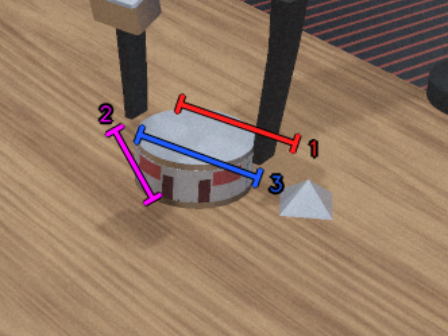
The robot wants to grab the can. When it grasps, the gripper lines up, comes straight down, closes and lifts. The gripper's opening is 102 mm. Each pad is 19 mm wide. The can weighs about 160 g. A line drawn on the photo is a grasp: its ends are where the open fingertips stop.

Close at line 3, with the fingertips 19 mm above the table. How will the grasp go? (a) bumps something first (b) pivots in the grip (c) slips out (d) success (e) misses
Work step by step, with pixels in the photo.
Open fingertips: [139, 134] and [257, 177]
Way in: clear.
The fingers overlap it by 16 mm from their tips.
Width at the pads: 84 mm
Once gripped, the pads press on it head-on.
Weight: about 160 g
Center of mass: [194, 157], 1 mm horizontally from the middle of where it's gripped
The pads can hold that.
Answer: d
